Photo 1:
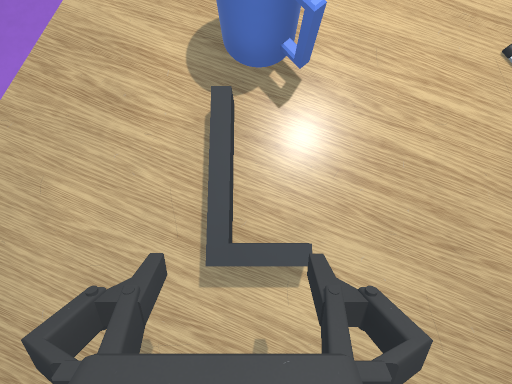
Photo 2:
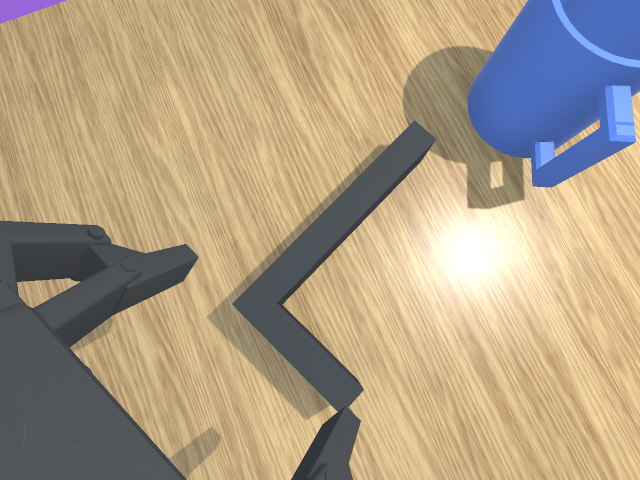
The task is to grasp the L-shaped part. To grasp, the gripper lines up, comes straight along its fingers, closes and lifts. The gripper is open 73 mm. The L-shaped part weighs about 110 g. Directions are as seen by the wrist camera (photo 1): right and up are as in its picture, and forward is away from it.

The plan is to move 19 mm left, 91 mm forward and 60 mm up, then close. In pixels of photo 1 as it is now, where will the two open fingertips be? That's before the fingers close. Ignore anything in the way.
(178, 165) and (264, 165)

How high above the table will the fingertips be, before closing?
26 mm

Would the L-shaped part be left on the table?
No
